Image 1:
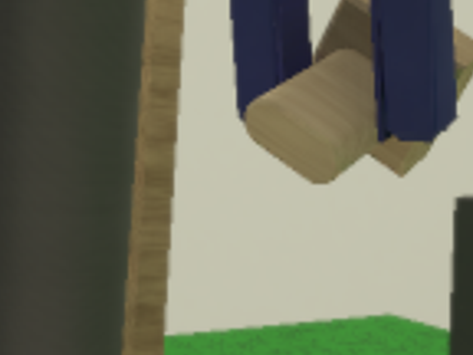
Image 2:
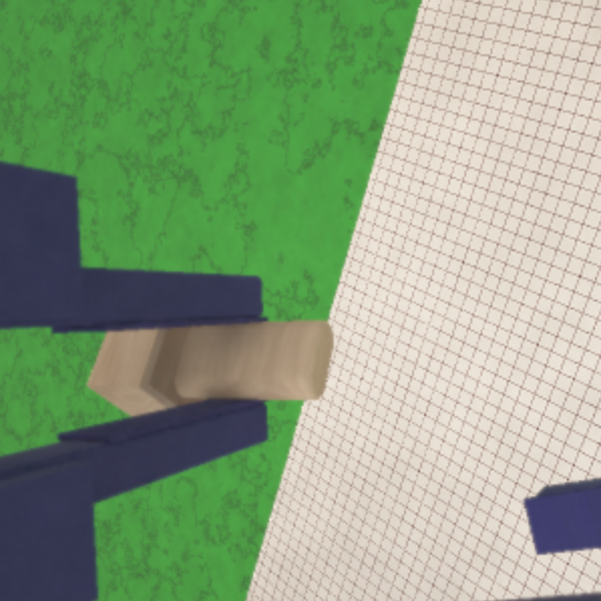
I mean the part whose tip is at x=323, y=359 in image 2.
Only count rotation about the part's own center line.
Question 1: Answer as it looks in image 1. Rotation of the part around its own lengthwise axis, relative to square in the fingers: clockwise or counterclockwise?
clockwise
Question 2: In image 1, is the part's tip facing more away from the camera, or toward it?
toward
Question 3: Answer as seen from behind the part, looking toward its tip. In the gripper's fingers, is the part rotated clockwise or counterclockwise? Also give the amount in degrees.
32° counterclockwise
